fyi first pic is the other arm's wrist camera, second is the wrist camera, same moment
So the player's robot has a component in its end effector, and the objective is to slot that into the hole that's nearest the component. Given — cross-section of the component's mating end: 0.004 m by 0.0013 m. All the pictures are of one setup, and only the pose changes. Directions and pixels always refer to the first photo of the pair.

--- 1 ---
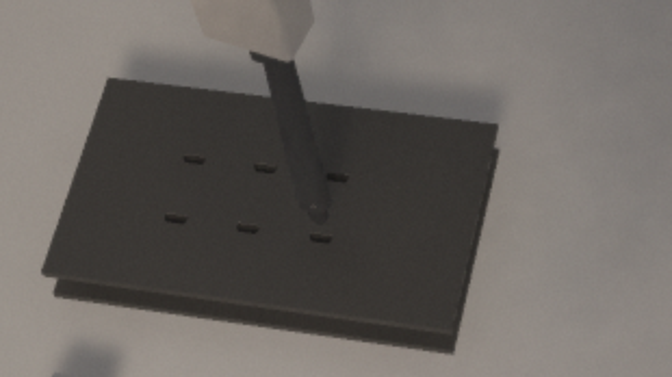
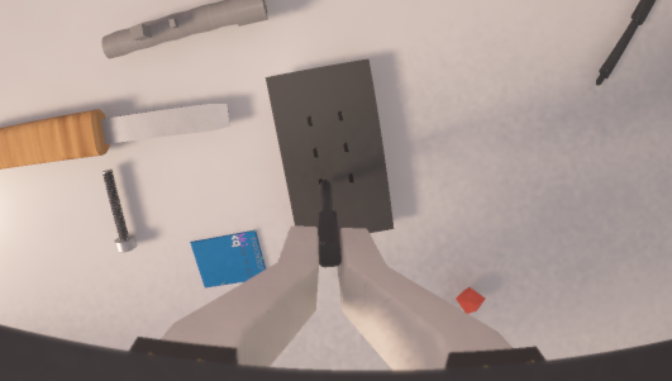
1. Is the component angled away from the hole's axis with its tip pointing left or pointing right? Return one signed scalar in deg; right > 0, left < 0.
0

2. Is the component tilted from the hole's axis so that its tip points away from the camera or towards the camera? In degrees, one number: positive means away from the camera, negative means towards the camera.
+1

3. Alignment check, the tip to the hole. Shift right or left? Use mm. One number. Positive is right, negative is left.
0

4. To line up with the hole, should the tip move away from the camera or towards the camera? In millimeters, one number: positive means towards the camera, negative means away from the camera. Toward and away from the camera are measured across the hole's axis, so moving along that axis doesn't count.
+2
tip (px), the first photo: [320, 223]

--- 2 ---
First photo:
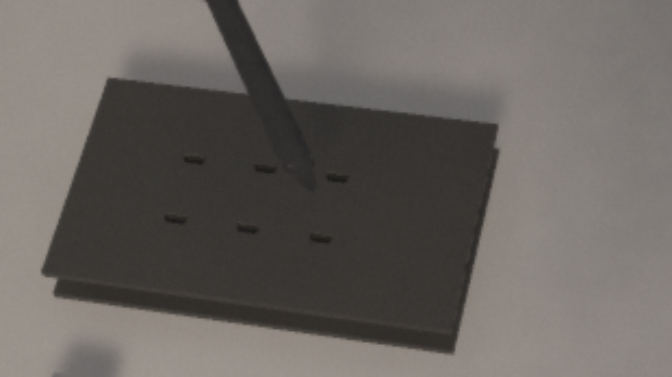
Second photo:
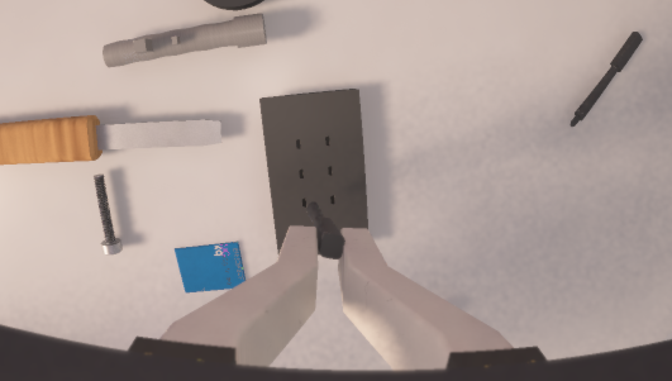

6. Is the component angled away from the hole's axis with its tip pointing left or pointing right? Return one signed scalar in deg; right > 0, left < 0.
+8

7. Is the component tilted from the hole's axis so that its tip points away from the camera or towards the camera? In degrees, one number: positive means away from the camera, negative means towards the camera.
-6

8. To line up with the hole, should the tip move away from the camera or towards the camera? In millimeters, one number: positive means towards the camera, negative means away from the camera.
+3
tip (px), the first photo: [310, 189]
